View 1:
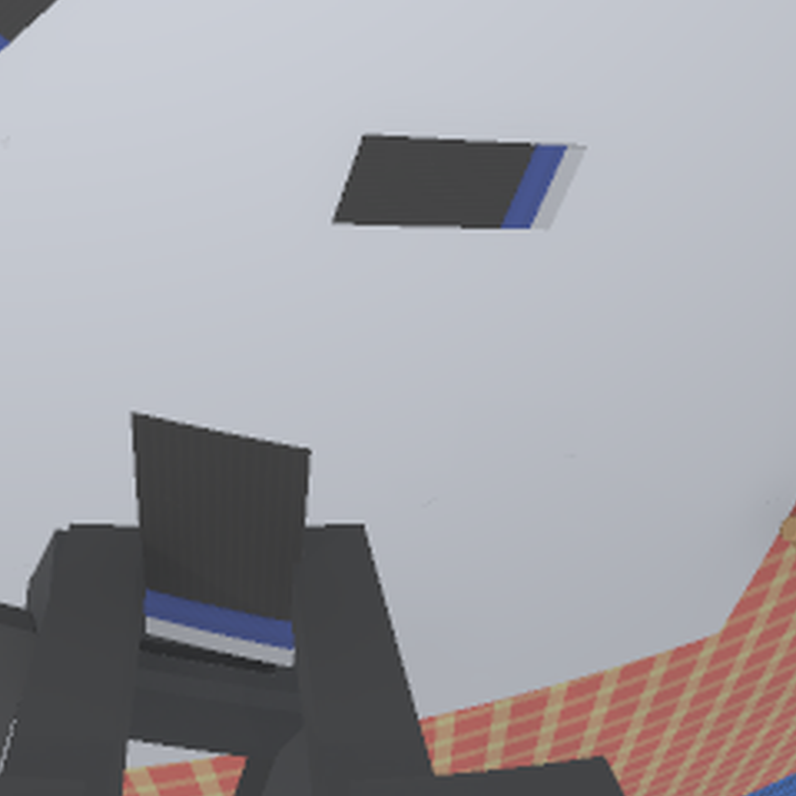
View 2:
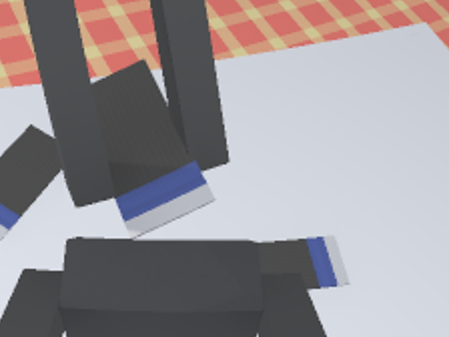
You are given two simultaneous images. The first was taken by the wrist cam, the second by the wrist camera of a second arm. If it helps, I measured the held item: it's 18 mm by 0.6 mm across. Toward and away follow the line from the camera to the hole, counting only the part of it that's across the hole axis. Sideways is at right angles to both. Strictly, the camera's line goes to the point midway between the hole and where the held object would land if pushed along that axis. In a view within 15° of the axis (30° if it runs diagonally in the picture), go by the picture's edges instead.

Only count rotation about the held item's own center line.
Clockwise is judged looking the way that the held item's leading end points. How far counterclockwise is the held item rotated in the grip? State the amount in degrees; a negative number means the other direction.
-16.4
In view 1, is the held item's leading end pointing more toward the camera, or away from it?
away
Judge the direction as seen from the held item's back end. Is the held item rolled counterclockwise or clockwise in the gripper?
clockwise
